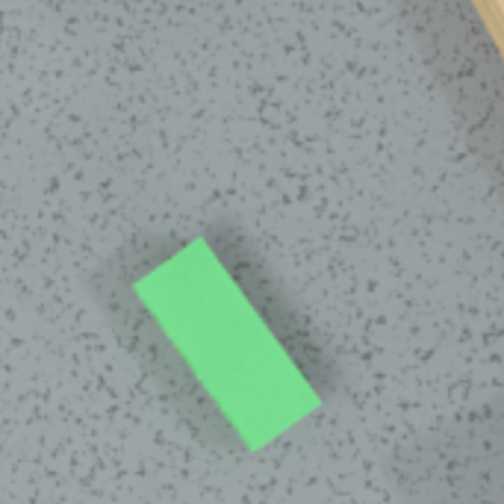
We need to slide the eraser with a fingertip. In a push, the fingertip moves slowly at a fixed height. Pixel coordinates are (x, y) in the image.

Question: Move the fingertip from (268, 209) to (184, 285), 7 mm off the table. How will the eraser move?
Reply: It slides, and turns counterclockwise by about 35° (seen from above).
